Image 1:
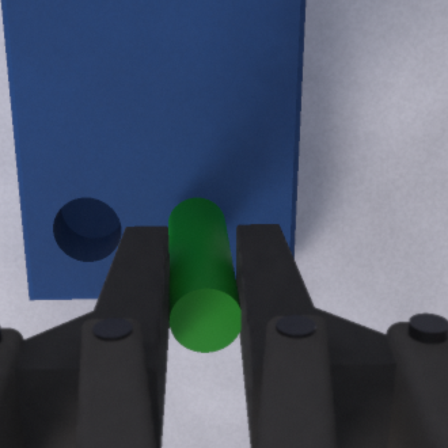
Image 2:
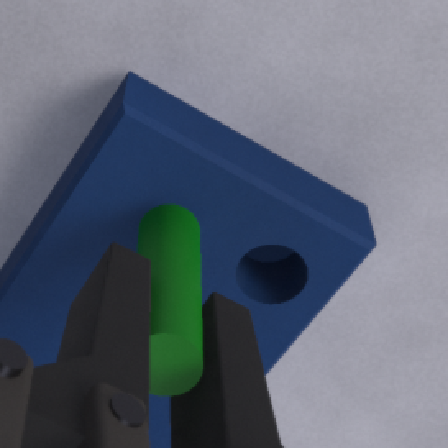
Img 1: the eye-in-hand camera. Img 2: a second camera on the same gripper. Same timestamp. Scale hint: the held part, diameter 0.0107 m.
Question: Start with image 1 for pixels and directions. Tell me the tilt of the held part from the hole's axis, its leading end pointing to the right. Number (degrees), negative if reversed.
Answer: -1
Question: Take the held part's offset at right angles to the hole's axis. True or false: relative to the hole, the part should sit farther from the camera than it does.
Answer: True
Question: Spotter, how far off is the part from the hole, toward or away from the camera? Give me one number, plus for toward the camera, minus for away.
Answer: +4 mm
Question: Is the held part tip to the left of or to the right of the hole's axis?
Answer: right
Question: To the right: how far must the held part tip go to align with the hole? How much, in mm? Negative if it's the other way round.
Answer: -20
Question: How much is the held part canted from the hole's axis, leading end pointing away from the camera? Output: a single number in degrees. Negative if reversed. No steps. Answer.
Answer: -3
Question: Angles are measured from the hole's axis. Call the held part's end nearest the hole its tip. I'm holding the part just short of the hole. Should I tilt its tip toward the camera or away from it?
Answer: Away from the camera.
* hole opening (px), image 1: [87, 230]
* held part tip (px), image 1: [196, 224]
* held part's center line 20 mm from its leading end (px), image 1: [201, 271]
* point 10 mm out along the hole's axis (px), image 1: [82, 249]
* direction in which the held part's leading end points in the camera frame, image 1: [-0.03, -0.45, 0.89]
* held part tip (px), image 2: [169, 231]
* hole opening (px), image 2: [271, 274]
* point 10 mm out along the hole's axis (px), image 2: [274, 309]
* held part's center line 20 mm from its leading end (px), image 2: [167, 296]
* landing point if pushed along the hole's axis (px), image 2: [169, 226]
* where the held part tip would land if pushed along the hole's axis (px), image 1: [196, 221]
